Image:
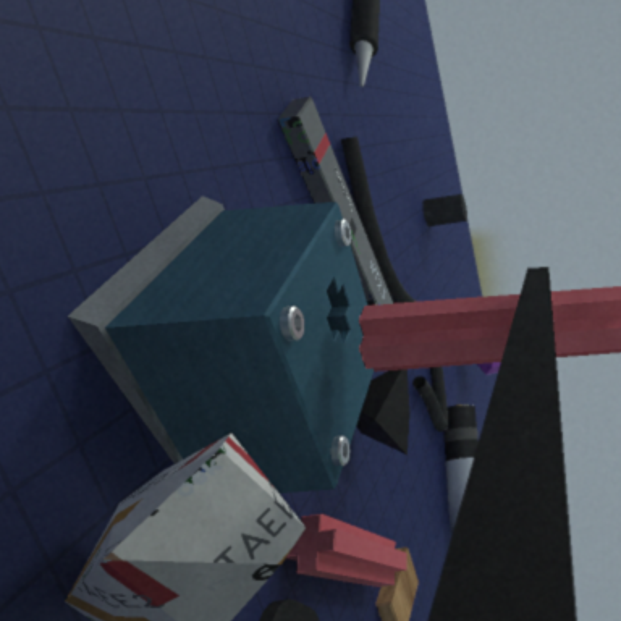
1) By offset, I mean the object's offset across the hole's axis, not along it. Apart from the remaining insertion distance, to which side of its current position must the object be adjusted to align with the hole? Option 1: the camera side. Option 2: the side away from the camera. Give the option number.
2
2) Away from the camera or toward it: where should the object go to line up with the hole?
Away from it
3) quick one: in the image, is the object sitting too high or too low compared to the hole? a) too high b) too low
b
